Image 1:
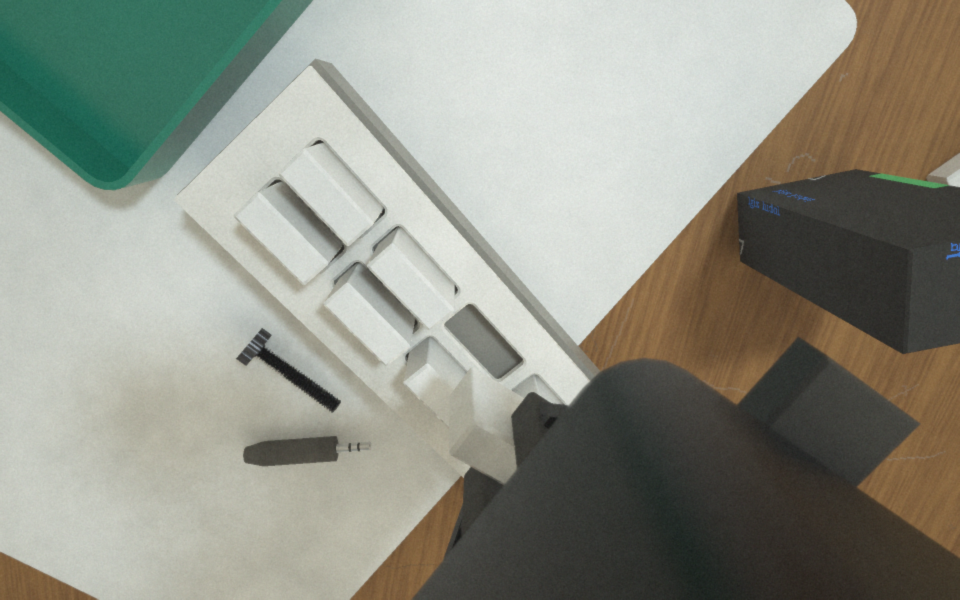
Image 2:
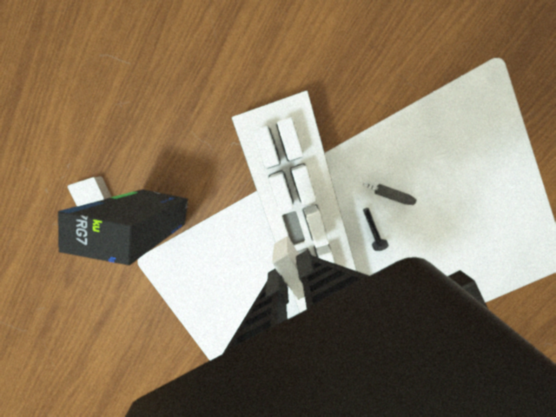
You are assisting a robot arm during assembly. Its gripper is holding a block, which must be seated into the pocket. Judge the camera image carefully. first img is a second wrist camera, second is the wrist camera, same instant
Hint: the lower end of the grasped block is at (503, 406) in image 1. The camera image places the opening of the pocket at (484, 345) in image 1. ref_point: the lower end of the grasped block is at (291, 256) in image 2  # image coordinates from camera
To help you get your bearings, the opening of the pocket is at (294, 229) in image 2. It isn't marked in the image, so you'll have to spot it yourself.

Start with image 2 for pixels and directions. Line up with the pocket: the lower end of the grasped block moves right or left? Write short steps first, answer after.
Leading end at (291, 256), pocket at (294, 229)
Gap along the axis ≈ 46.4 mm
Pushed straight in, it lands at (289, 231)
Its miss has a component of 4.9 px left
Scale that way ≈ 1.24 px/mm
Offset = 4.9 / 1.24 = 4.0 mm
Answer: Right
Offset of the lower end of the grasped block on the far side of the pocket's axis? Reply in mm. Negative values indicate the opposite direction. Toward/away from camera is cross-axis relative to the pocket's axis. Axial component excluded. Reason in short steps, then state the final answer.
Image 2: leading end at (291, 256), pocket at (294, 229)
Image 1: leading end at (503, 406), pocket at (484, 345)
Let g be the gap along the axis, d the offset away from image 2's camera, and s the offset to the right in image 2
s ≈ -4.0 mm
In image 2 it looks 16.3 mm out along the axis: 0.32 g + 0.95 d + 0.03 s = 16.3
In image 1 it looks 15.7 mm out along the axis: 0.4 g - 0.84 d + 0.37 s = 15.7
Solving: g = 46.4 mm, d = 1.6 mm
Answer: 1.6
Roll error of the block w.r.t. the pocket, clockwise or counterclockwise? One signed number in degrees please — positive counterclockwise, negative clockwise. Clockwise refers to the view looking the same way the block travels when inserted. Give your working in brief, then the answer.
Across its leading end, its midline runs from (285, 259) to (297, 252)
Matched to the pocket, that would run from (285, 258) to (298, 254)
So it's rolled about 15° counterclockwise
Answer: 15
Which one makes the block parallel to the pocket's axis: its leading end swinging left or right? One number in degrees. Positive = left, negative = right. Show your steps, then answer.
Leading end at (291, 256)
20 mm back along its center line: (292, 272)
If it were straight, that would be at (293, 272)
The difference has a component of 0.3 px left
At about 1.87 px/mm, that's 0.3 / 1.87 = 0.2 mm
Its tail end leans asin(0.2 / 20) = 1° that way, so its leading end points right
Answer: 1
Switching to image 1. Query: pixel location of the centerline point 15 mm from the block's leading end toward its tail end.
(508, 439)
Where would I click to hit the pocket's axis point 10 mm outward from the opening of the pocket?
(486, 357)
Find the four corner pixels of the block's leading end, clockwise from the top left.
(472, 368), (552, 417), (532, 442), (452, 394)
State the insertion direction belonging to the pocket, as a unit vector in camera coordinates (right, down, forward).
[-0.04, -0.33, 0.94]
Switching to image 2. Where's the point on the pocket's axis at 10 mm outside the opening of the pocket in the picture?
(294, 233)
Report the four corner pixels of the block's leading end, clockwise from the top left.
(274, 243), (286, 236), (307, 268), (296, 274)
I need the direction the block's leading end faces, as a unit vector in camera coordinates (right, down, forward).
[0.03, -0.23, 0.97]
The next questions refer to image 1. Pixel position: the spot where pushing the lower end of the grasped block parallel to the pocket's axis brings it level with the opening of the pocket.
(492, 335)
